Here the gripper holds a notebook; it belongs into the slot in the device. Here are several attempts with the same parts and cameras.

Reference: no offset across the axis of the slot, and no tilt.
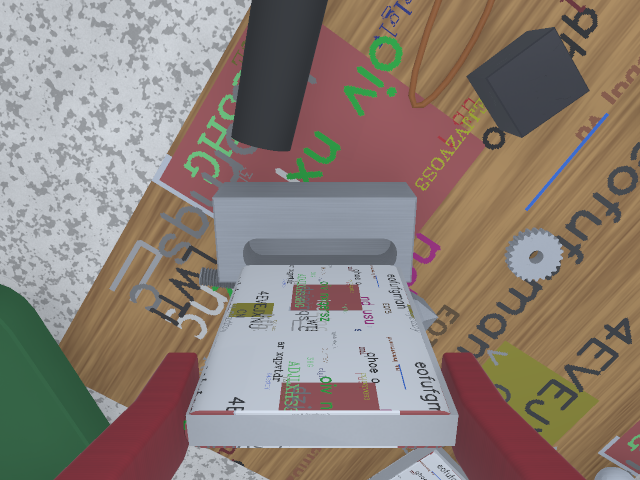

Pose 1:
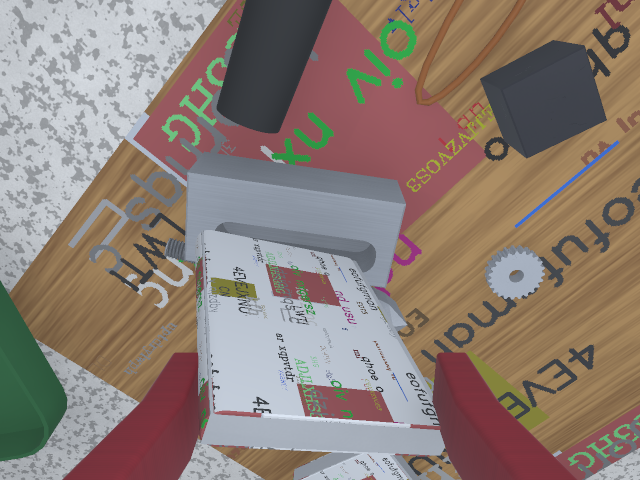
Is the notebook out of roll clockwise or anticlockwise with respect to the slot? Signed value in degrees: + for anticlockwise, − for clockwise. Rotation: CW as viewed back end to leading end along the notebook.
-11

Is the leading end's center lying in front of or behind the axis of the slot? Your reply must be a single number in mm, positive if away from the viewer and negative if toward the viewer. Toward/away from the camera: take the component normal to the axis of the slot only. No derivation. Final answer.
-3

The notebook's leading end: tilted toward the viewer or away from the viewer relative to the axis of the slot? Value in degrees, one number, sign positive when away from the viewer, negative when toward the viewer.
0

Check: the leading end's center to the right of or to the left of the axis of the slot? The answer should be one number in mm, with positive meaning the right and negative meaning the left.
-6

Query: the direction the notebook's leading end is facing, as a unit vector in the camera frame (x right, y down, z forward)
[-0.23, -0.46, 0.86]

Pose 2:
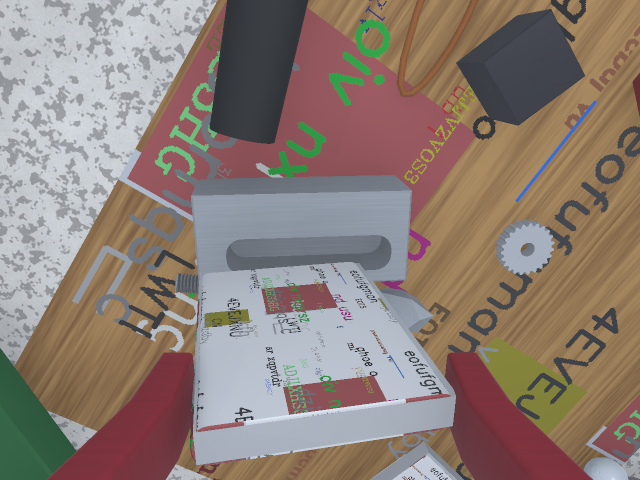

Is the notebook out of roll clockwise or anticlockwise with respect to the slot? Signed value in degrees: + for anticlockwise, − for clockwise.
0

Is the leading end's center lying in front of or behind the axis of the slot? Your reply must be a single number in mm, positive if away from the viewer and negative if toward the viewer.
5

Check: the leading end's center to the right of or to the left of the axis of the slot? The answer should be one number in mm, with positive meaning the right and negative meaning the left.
-13

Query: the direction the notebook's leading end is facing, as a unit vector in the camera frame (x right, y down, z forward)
[-0.20, -0.33, 0.92]

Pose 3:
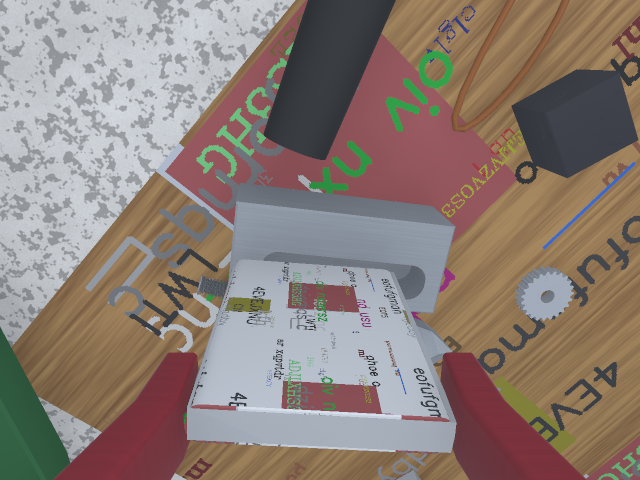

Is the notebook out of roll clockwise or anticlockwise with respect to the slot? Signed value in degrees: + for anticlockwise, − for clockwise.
3

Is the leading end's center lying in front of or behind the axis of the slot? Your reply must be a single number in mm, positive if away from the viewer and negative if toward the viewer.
-5

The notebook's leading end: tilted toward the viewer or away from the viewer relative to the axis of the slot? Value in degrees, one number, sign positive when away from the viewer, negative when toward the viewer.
1

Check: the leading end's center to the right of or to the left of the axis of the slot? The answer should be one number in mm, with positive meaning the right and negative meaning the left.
-13

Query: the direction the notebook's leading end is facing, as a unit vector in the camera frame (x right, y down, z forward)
[-0.03, -0.34, 0.94]

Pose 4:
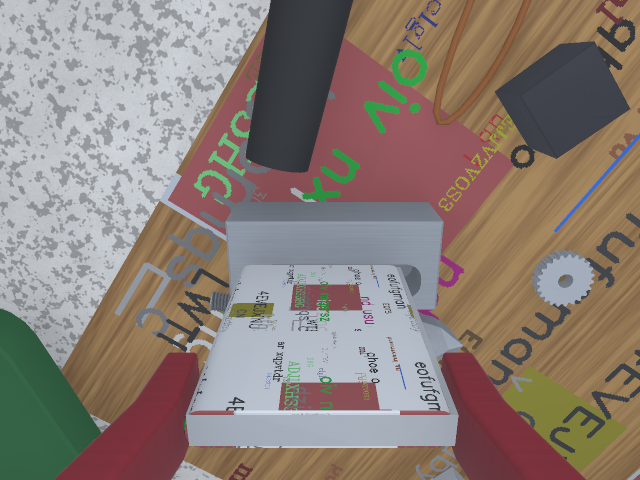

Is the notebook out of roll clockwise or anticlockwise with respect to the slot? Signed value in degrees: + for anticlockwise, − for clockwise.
0

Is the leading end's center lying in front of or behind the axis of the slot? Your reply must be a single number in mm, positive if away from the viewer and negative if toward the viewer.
-6

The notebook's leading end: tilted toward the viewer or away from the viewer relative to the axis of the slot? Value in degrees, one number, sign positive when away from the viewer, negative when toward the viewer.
0

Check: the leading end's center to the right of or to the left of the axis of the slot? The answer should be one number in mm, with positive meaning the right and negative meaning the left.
-8

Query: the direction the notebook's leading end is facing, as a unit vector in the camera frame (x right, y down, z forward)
[0.00, -0.34, 0.94]

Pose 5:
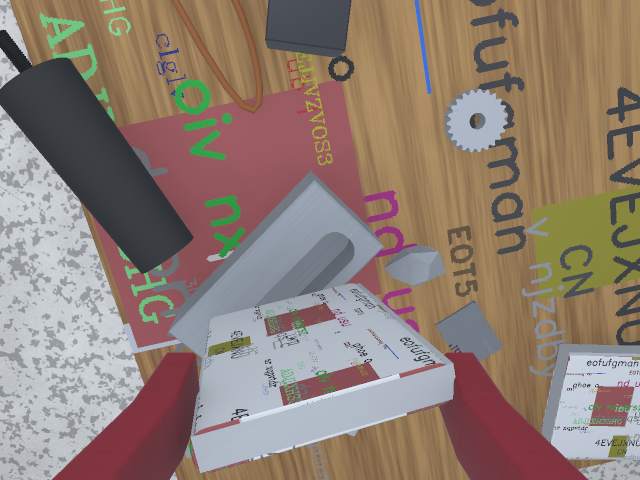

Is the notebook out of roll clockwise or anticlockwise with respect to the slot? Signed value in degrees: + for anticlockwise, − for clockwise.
-35

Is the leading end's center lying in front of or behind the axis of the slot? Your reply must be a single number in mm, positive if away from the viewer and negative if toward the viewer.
4

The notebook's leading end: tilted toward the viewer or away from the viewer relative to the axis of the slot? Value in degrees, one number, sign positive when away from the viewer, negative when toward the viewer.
7

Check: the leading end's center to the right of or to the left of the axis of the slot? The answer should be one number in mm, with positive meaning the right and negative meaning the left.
-2

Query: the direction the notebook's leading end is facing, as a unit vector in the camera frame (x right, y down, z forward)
[-0.18, -0.14, 0.97]

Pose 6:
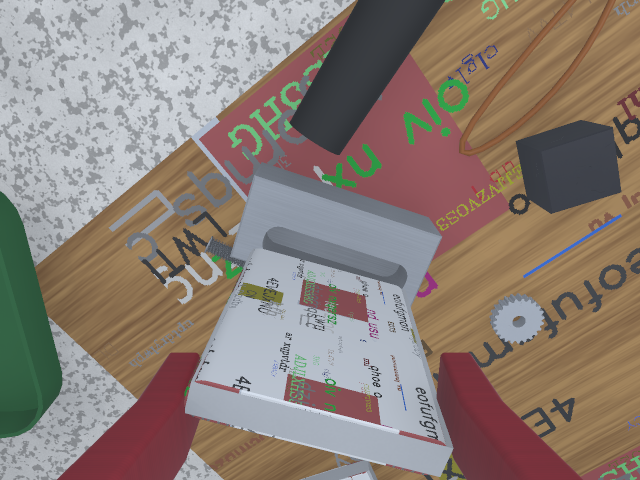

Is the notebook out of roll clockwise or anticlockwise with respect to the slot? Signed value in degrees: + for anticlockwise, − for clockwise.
3

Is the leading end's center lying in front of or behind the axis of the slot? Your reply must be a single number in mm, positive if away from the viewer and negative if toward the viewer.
-4

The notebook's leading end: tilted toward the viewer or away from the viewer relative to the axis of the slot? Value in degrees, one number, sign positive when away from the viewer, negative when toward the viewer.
1

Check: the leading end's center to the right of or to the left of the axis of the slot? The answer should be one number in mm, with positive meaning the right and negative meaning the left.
-5

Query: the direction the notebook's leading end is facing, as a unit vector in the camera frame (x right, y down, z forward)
[0.03, -0.33, 0.94]

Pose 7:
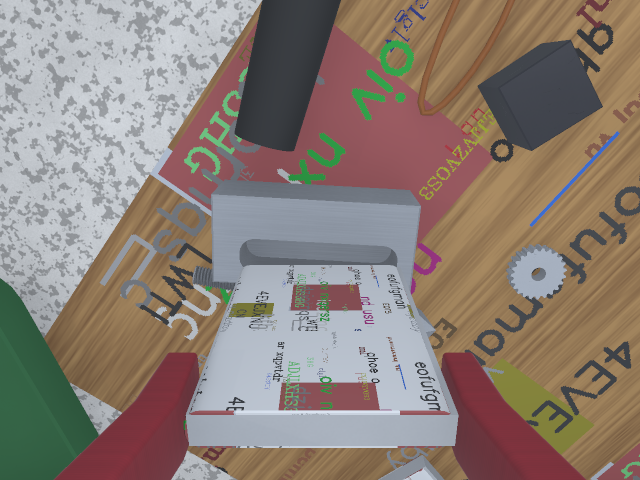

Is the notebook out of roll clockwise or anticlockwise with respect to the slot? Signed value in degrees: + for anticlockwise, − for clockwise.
3

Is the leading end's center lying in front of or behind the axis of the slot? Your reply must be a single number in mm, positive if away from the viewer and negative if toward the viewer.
1

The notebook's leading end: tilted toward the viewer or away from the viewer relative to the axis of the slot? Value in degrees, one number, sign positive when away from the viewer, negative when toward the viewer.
-1

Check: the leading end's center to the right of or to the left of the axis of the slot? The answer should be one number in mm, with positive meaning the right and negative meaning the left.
1

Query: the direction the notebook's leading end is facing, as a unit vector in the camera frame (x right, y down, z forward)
[0.00, -0.34, 0.94]
